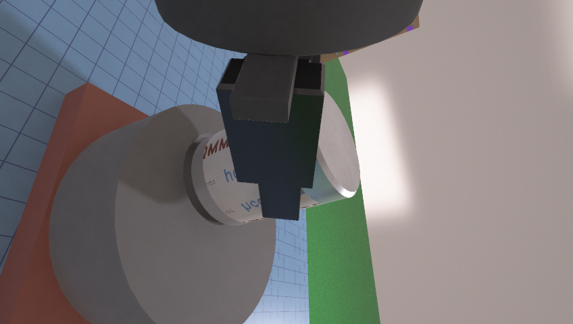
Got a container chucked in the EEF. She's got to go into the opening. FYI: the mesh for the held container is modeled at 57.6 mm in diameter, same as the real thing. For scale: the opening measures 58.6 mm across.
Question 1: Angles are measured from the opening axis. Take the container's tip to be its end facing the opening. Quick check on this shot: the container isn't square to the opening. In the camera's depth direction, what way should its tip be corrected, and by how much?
Toward the camera, 6°

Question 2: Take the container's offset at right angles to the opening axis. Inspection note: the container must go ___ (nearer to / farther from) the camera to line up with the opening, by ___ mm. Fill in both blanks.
Farther from, 9 mm

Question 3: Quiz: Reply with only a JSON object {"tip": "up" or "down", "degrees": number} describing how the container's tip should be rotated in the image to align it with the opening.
{"tip": "up", "degrees": 6}

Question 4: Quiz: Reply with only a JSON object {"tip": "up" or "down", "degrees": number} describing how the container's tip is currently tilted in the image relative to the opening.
{"tip": "down", "degrees": 6}

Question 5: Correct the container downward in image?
No
